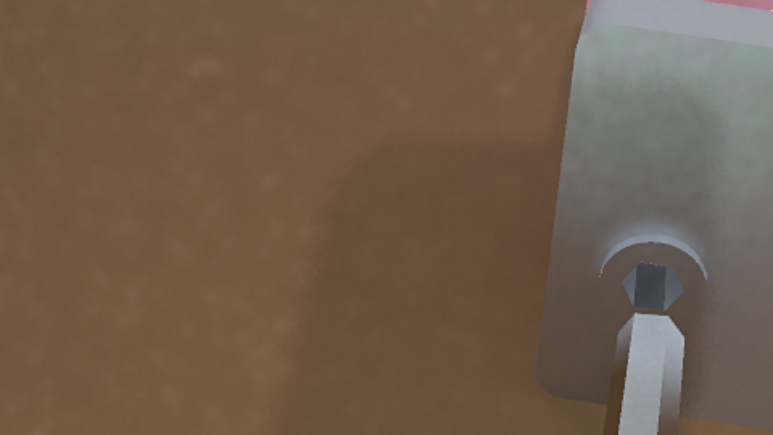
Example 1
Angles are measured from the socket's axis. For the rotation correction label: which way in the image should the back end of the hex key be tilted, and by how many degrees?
Right, 3°
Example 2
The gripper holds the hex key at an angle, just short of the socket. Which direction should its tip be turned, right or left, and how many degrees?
Left, 3 degrees
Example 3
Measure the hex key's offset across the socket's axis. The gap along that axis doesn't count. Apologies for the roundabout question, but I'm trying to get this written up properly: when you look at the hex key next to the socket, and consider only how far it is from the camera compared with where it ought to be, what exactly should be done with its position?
Move it farther from the camera
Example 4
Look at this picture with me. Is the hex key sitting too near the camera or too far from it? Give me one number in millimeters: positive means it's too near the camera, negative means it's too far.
+3.3 mm
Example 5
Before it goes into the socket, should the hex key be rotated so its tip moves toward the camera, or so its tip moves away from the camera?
It should be rotated so its tip moves away from the camera.
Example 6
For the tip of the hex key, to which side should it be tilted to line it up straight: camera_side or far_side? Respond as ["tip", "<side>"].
["tip", "far_side"]
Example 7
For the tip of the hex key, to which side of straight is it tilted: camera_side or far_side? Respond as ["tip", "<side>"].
["tip", "camera_side"]
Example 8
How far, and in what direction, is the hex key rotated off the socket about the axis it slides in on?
8 degrees counterclockwise
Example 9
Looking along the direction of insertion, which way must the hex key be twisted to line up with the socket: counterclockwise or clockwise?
clockwise
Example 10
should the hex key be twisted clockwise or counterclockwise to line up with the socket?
clockwise
